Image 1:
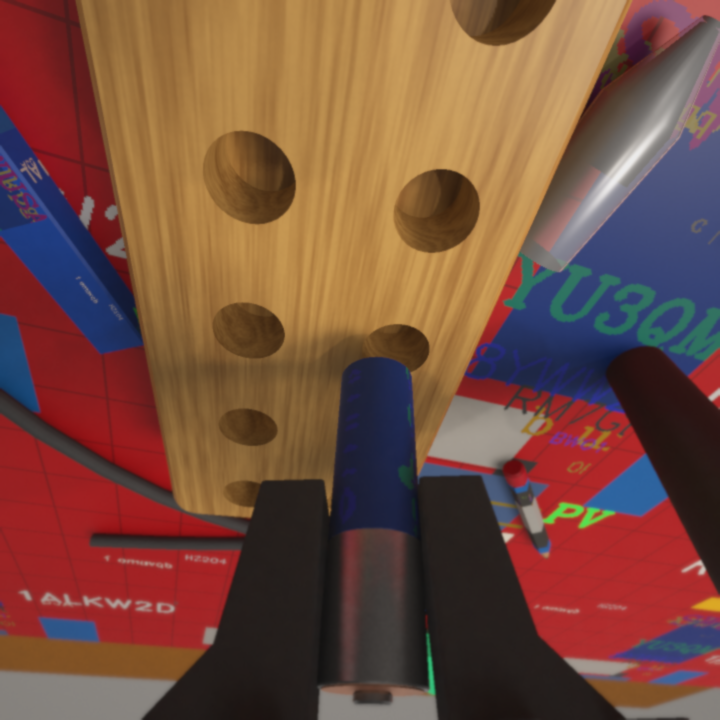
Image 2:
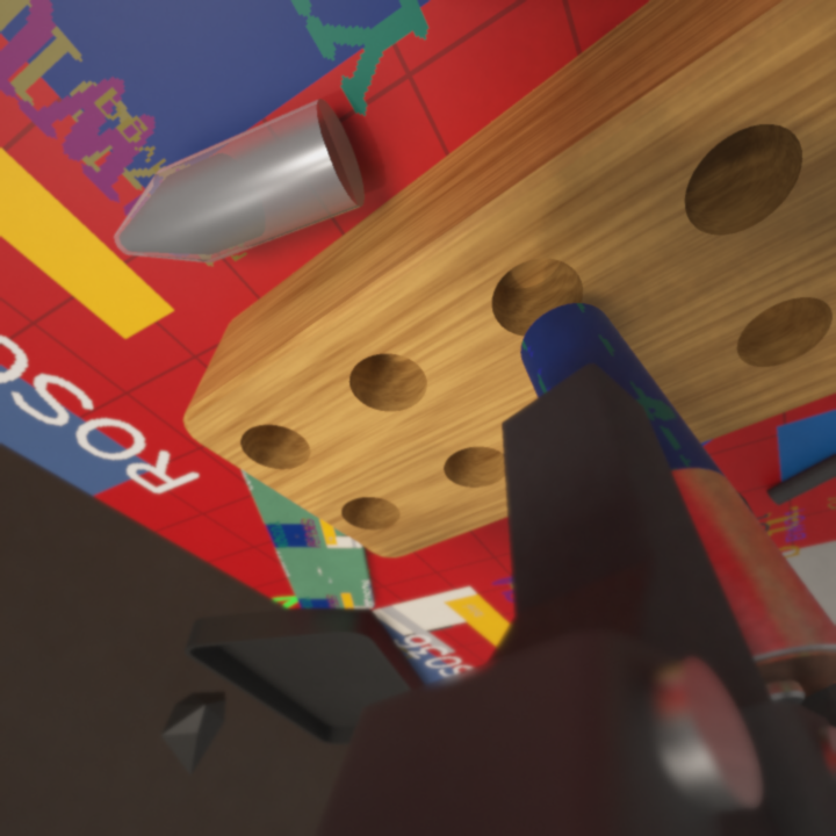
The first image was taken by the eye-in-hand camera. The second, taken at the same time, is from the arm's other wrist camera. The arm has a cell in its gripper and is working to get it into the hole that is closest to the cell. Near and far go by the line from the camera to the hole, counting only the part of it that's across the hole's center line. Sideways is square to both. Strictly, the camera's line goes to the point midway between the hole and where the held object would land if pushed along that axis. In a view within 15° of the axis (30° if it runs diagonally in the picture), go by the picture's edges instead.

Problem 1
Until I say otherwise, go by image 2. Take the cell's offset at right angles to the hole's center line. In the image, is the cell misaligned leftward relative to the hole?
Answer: No
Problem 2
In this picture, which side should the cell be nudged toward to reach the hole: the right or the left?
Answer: It should be nudged toward the left.
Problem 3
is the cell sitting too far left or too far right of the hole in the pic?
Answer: too far right
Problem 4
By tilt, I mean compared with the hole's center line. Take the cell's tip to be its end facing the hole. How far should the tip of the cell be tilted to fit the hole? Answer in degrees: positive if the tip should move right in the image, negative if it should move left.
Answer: +7°
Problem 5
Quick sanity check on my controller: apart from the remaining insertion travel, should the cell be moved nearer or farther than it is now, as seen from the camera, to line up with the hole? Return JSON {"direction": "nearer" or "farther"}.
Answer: {"direction": "nearer"}
